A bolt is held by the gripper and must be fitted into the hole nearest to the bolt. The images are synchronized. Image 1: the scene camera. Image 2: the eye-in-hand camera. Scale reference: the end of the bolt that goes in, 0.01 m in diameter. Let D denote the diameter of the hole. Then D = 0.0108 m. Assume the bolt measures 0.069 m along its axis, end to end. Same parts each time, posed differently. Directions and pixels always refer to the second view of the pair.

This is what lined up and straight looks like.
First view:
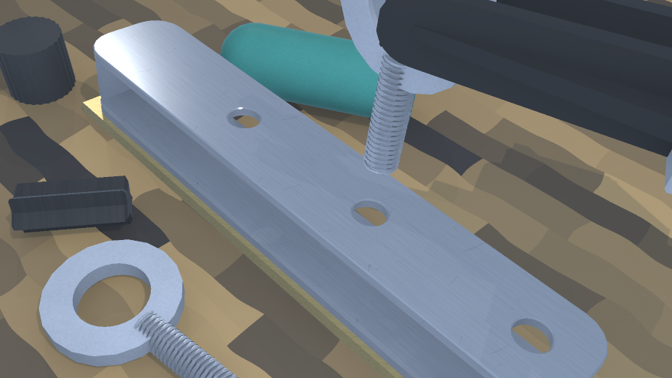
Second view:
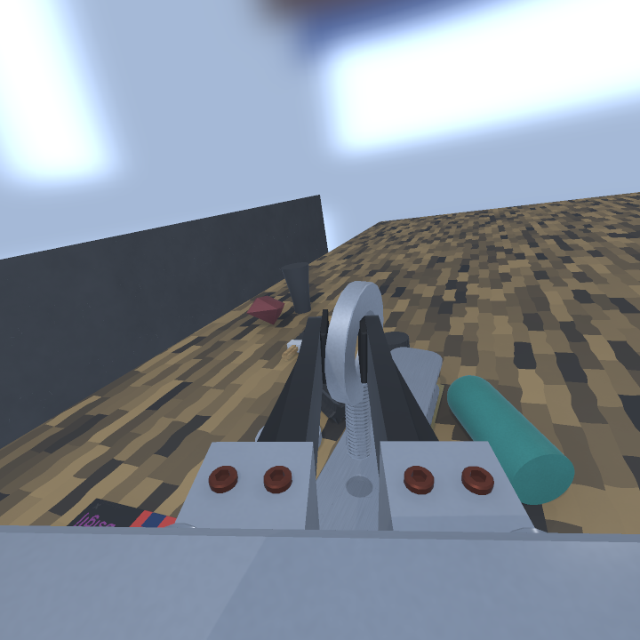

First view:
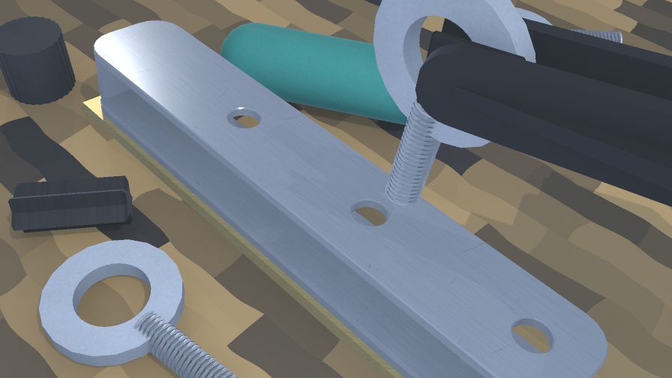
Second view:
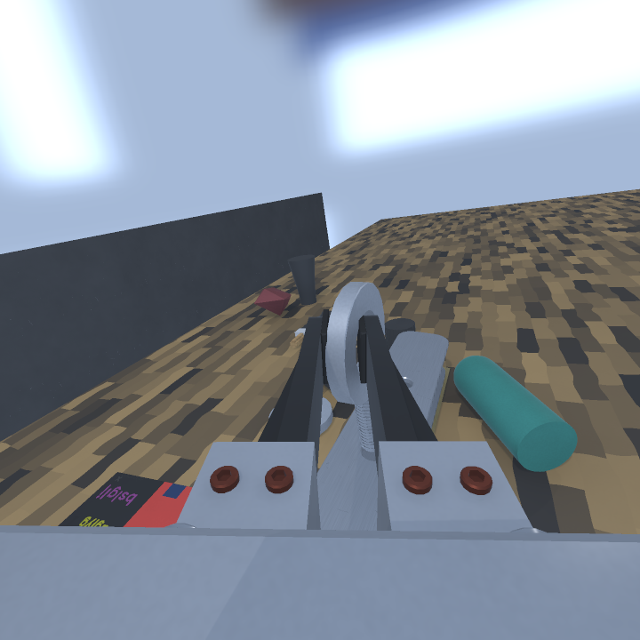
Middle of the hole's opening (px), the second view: (373, 451)
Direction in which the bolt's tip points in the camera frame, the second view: [0.16, 0.87, 0.46]
